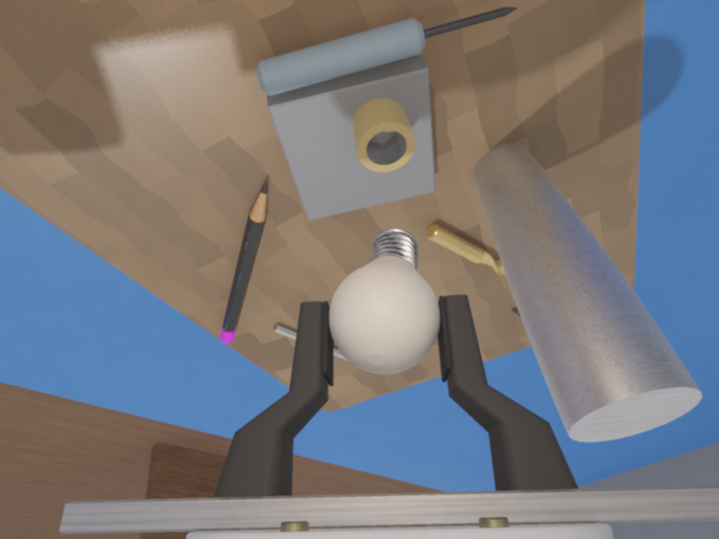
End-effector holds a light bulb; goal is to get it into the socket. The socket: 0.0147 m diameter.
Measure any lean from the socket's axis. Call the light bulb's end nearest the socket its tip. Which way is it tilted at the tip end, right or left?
right
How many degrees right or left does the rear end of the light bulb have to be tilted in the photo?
13° right.
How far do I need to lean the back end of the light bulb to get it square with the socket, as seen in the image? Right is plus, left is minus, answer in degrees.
13°
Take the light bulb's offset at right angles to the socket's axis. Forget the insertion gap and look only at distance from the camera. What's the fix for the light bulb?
Move it toward the camera.
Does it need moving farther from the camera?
No.
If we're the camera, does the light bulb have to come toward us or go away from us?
toward us
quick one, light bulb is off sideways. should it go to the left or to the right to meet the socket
to the right
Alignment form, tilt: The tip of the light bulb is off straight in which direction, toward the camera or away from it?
The tip is off straight by 16° away from the camera.
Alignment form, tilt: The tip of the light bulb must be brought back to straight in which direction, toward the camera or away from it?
The tip must be brought back 16° toward the camera.
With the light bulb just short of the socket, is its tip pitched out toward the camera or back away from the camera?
Back away from the camera
